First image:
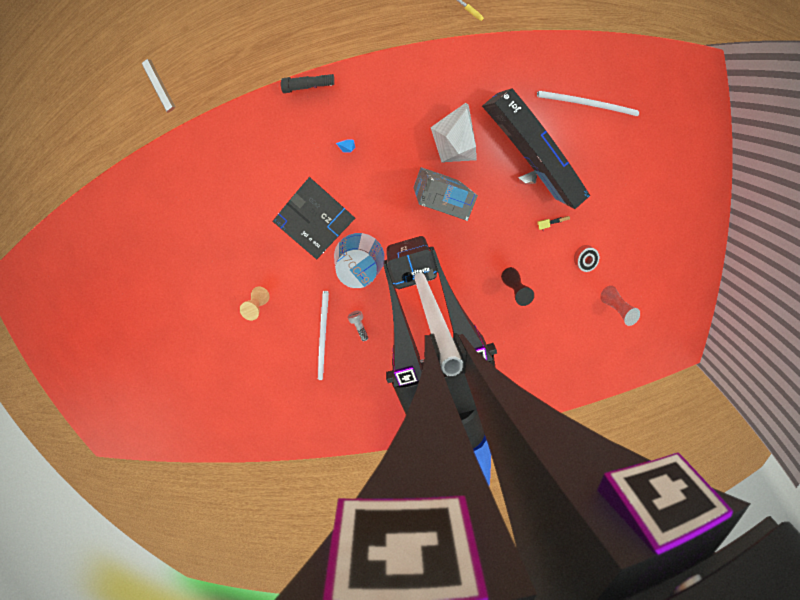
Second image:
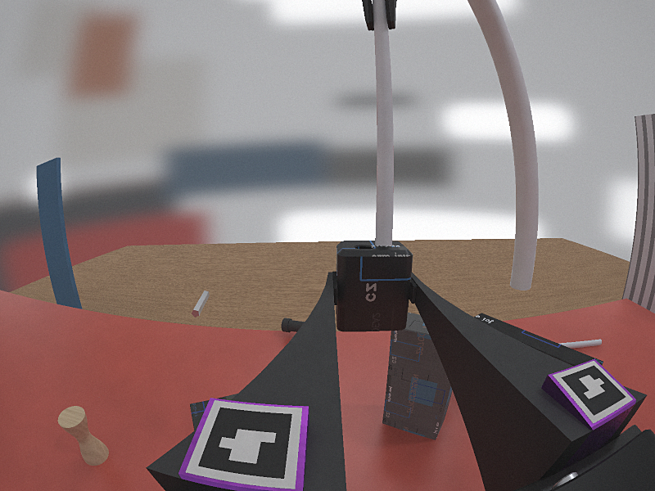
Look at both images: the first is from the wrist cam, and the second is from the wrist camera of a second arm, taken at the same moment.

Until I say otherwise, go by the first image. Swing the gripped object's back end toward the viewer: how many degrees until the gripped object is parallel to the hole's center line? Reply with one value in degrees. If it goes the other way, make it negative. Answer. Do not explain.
-11

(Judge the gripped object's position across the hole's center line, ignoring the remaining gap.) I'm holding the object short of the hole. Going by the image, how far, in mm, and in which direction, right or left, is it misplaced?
8.5 mm, right

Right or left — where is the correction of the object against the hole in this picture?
Left
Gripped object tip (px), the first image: [419, 277]
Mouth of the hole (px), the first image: [407, 277]
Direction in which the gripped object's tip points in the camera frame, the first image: [-0.03, -0.28, 0.96]
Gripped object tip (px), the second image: [383, 245]
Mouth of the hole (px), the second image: [363, 246]
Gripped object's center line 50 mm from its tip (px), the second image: [385, 135]
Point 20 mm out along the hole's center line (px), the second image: [364, 201]
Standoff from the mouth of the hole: 1.0 mm
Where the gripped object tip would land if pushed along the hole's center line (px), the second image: [383, 247]
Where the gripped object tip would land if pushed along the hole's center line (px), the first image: [419, 277]
